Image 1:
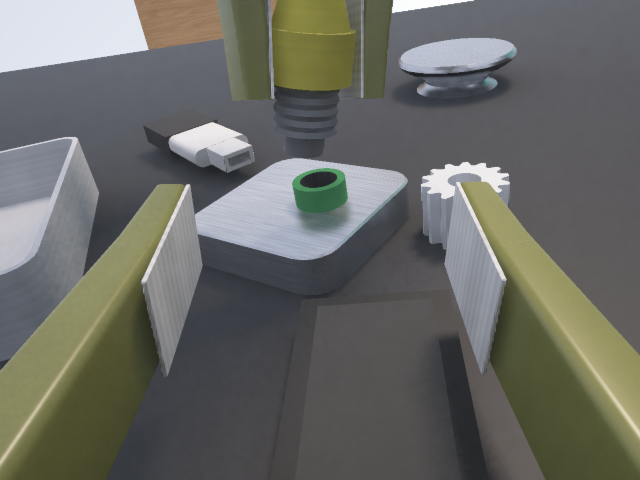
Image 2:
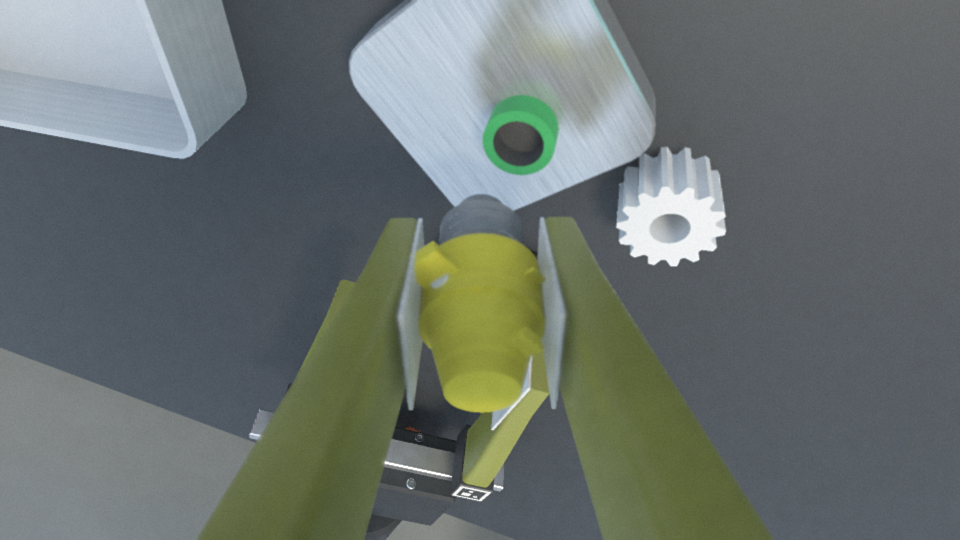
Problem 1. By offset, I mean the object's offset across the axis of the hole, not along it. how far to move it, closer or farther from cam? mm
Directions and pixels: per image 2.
closer, 12.8 mm

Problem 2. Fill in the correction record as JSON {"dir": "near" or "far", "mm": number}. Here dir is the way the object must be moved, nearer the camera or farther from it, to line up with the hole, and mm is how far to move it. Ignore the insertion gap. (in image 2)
{"dir": "near", "mm": 12.8}

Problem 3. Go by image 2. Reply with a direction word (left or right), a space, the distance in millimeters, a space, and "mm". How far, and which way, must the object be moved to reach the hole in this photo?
right 3.7 mm

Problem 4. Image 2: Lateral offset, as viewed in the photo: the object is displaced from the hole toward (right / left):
Left

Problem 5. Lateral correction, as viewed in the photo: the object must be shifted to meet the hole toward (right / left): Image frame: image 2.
Right

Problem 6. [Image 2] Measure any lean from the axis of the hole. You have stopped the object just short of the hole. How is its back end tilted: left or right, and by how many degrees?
Right, 12.5°
